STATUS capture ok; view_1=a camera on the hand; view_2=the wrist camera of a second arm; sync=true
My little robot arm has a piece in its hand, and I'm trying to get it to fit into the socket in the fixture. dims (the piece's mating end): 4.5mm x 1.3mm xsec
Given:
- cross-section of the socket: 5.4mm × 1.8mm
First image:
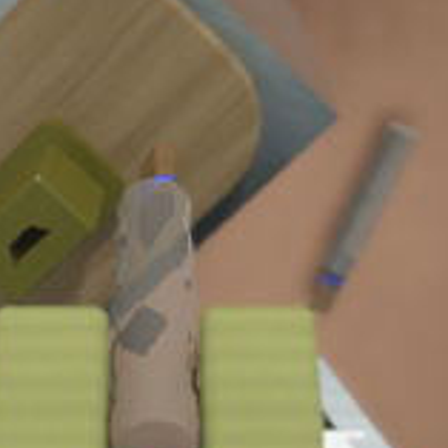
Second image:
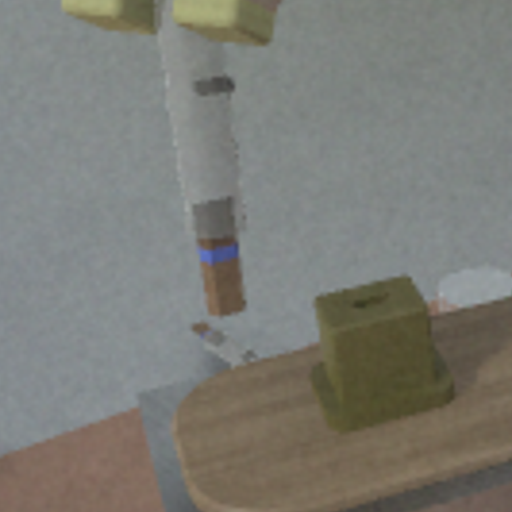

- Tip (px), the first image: [154, 156]
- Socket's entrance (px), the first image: [25, 243]
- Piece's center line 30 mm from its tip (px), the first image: [154, 355]
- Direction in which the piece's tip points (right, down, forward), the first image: [0.00, -0.49, 0.87]
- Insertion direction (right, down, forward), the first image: [0.04, -0.34, 0.94]
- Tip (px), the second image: [229, 312]
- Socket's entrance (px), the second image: [370, 300]
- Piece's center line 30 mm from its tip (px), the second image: [191, 39]
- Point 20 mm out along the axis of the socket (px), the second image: [346, 141]
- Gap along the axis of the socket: 1 mm
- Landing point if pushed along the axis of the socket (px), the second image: [232, 322]
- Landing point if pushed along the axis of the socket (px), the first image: [154, 152]

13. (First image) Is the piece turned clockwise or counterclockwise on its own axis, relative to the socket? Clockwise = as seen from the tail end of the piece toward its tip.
Counterclockwise

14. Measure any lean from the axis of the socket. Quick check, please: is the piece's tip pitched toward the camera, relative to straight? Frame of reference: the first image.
Yes

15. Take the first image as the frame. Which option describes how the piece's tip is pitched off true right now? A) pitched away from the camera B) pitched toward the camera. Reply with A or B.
B

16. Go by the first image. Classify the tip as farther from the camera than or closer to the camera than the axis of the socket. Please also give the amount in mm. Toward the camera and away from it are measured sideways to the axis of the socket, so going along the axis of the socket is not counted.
Closer, 13 mm

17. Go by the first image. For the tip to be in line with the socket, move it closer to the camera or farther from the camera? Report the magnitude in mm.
Farther, 13 mm
